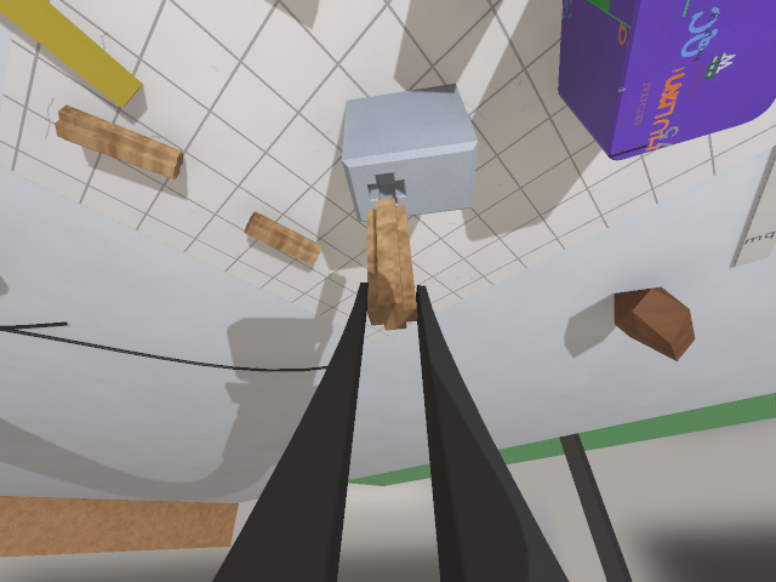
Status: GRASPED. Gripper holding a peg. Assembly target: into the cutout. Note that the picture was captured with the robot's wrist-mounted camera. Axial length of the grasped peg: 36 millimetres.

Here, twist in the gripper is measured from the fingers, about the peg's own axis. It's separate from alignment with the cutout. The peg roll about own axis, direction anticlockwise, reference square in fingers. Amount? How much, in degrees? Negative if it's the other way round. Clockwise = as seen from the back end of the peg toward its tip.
10

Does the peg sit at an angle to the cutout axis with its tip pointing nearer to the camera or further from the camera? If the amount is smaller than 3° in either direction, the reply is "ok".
ok

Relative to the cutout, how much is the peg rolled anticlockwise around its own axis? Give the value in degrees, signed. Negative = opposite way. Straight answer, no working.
0

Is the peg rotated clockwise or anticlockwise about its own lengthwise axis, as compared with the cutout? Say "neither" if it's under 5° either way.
neither

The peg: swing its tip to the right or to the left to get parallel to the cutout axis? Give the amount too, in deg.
0°

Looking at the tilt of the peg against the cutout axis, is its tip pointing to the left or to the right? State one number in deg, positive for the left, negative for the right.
0

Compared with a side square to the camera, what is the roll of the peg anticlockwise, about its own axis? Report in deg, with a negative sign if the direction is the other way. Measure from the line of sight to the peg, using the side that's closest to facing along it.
5
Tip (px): (387, 214)
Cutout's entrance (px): (386, 190)
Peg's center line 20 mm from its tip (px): (390, 265)
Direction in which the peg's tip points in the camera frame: [-0.04, -0.80, 0.60]
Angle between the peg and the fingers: 22°
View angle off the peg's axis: 40°
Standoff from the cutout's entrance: 11 mm
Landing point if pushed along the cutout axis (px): (386, 191)
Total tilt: 0°
